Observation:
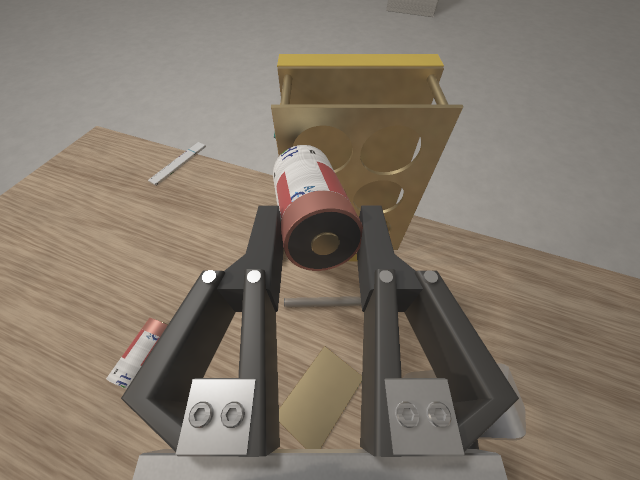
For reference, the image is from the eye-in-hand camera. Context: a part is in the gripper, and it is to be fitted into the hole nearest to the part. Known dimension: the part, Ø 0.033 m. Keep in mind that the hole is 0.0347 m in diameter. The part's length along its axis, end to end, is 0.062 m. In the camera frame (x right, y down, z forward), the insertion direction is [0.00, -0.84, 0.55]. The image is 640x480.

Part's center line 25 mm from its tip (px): [309, 196]
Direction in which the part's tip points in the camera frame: [-0.20, -0.64, 0.74]
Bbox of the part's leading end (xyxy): [272, 144, 330, 198]
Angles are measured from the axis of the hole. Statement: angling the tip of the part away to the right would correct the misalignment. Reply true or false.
true
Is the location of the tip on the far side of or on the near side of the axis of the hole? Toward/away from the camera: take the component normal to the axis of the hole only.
Far side
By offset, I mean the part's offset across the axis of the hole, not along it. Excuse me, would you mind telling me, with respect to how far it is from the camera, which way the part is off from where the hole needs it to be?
Too far from the camera
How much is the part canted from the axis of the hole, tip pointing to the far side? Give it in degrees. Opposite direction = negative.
16
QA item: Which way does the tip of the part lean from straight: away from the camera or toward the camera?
The tip leans 16° away from the camera.
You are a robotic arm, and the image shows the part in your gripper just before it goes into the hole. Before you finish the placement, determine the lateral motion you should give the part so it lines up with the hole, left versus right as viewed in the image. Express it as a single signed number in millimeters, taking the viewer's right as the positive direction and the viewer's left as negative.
+11 mm
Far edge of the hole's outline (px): [321, 175]
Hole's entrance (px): [322, 152]
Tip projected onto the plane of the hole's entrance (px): [302, 159]
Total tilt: 20°
